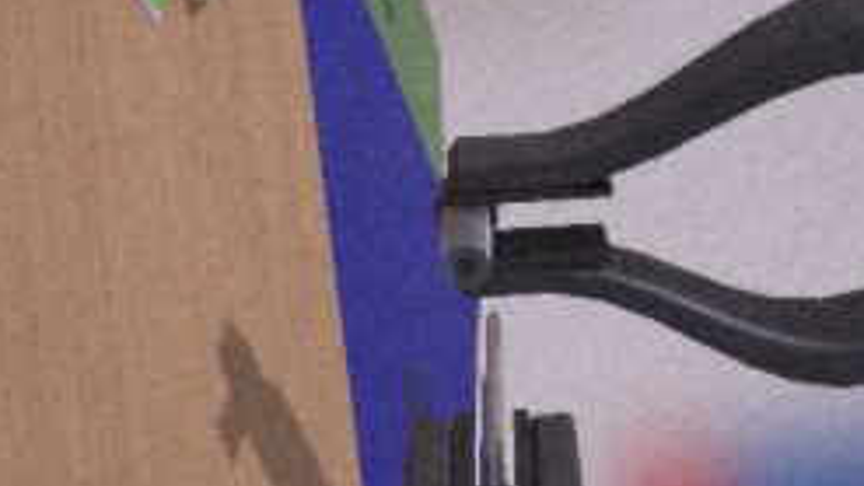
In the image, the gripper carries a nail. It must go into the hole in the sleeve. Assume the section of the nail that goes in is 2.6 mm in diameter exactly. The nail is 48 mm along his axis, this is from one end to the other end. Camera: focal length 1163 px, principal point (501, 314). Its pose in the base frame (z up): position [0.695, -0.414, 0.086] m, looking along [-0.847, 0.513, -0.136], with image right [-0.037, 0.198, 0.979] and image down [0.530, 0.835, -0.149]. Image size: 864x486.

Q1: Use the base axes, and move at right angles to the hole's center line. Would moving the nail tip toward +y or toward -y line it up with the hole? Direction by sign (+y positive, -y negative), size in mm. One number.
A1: -2
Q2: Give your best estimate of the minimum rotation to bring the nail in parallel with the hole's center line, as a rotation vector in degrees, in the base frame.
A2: [0, 0, 2]
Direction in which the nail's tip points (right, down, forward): [-0.01, -0.52, 0.85]
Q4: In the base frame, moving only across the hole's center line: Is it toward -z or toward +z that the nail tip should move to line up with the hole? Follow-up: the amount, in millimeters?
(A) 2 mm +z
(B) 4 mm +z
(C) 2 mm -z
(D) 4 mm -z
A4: D
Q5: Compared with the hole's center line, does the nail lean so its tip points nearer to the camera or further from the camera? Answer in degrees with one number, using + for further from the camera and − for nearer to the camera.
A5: 2
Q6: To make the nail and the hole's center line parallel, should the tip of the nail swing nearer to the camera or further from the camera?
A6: Nearer
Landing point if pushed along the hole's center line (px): (493, 274)
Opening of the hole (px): (465, 267)
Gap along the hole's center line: 11 mm
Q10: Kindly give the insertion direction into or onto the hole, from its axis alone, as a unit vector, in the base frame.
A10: [-1.00, -0.03, -0.04]
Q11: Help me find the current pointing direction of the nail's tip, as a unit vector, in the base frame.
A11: [-1.00, 0.00, -0.05]
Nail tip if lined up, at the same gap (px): (464, 301)
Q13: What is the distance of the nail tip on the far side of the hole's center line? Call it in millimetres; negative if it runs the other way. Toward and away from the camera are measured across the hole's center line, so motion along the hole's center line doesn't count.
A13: 1
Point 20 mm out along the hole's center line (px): (463, 333)
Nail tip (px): (493, 308)
